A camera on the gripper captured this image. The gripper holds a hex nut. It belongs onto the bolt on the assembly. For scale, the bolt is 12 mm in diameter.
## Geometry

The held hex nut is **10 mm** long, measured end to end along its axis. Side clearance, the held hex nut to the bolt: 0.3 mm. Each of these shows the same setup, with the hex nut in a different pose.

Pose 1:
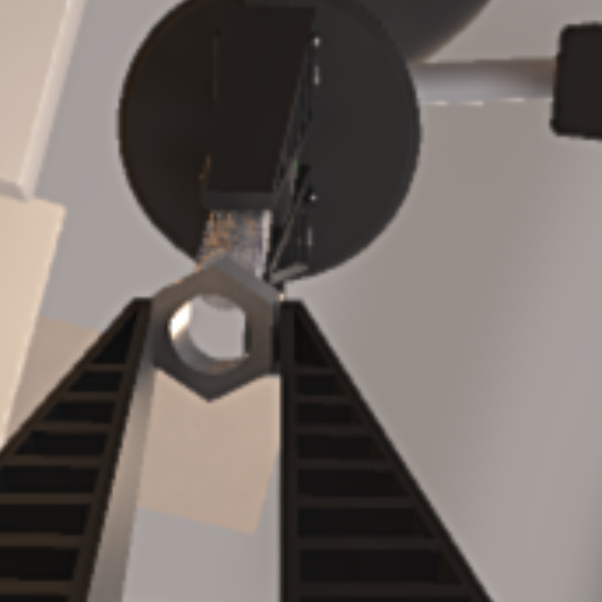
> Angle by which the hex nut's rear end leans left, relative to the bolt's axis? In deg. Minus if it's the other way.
9
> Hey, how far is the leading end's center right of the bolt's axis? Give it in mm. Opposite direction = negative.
1.0
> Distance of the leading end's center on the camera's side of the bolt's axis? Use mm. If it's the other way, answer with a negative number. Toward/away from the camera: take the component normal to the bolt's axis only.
-2.4

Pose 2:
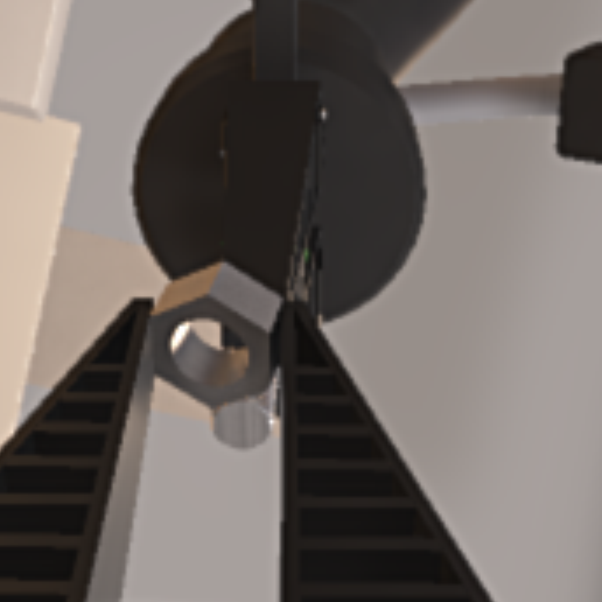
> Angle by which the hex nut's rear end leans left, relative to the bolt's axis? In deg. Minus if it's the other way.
9
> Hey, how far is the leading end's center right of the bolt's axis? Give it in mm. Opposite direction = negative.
-5.5
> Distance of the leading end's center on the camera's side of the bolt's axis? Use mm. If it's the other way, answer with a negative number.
28.7
